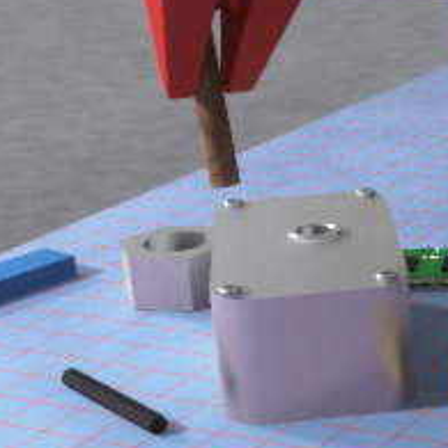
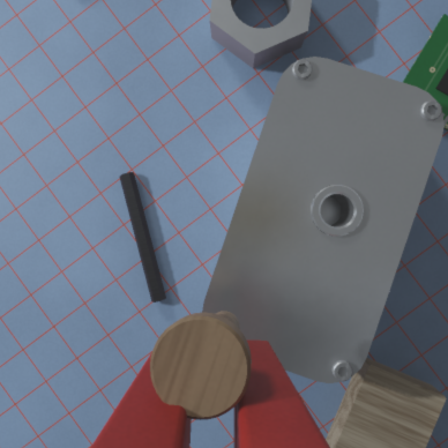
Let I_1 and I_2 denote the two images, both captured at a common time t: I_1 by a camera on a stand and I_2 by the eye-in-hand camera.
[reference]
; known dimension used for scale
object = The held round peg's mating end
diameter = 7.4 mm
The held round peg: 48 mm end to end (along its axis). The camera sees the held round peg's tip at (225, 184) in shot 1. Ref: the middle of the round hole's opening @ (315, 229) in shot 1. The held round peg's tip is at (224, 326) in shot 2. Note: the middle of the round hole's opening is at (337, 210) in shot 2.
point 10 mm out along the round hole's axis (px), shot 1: (312, 193)
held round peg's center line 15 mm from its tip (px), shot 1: (214, 124)
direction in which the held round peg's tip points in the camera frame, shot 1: [0.13, 0.95, 0.27]
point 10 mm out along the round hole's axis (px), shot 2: (345, 209)
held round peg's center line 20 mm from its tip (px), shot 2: (216, 339)
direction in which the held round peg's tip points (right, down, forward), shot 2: [0.11, 0.10, 0.99]
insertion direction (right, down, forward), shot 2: [0.05, 0.01, 1.00]
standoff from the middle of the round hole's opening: 24.5 mm
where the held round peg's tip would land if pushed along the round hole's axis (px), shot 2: (225, 308)
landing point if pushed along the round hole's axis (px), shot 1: (235, 279)

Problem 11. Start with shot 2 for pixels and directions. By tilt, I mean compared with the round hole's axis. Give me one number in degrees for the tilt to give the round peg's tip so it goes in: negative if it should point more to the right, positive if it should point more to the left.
+3°

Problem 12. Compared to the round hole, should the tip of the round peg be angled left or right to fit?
Left.

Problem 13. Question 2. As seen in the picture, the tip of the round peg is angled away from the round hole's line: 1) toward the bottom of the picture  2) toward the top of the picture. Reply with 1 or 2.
1

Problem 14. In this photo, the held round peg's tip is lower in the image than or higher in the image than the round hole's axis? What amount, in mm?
28.1 mm lower

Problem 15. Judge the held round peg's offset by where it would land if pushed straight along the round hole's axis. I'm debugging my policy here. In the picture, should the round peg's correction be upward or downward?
Upward
